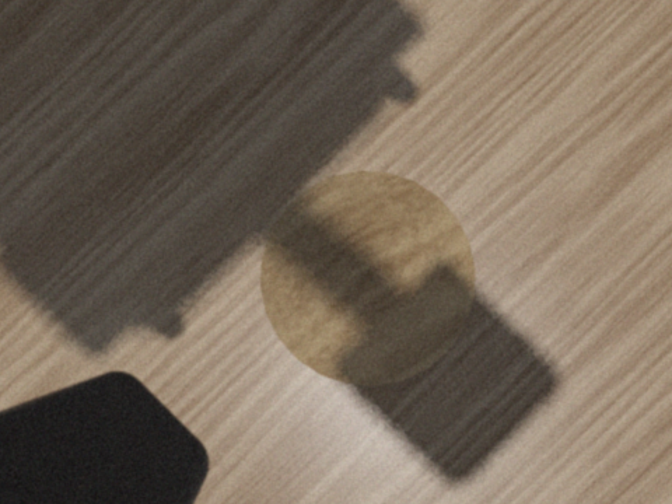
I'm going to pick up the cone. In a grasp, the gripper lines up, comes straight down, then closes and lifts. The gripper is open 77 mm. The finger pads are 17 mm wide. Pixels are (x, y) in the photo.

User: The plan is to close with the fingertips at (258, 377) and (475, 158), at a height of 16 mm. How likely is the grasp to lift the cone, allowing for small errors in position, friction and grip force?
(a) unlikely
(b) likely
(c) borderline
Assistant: a
